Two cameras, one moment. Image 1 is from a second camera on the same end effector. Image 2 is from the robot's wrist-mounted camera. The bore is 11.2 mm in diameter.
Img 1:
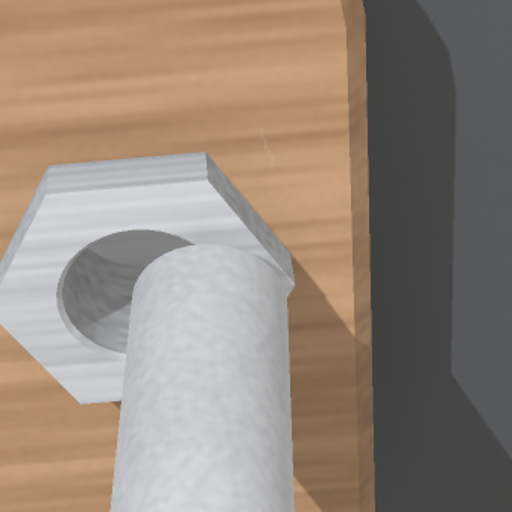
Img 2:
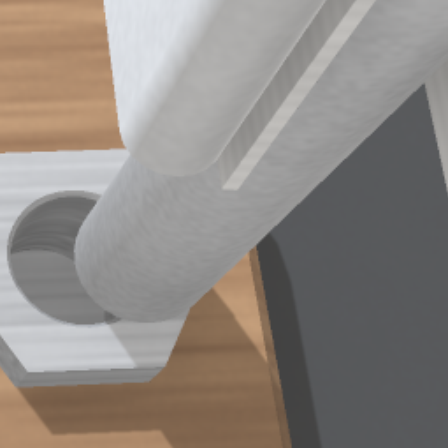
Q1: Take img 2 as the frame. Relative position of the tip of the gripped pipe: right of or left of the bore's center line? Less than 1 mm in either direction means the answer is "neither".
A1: right

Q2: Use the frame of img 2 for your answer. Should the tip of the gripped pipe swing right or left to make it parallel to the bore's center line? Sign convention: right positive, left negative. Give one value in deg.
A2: -4

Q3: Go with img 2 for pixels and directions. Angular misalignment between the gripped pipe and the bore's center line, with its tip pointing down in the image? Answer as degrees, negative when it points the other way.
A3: -4

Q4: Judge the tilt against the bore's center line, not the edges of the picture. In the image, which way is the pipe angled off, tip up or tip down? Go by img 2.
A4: Tip up
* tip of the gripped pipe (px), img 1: (209, 303)
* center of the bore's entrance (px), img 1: (140, 298)
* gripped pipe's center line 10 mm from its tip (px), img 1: (205, 409)
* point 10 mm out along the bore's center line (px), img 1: (141, 395)
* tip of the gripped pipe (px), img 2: (143, 257)
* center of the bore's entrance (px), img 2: (80, 258)
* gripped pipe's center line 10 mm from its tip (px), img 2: (181, 212)
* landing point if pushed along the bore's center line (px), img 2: (140, 260)
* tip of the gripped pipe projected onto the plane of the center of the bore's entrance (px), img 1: (209, 296)
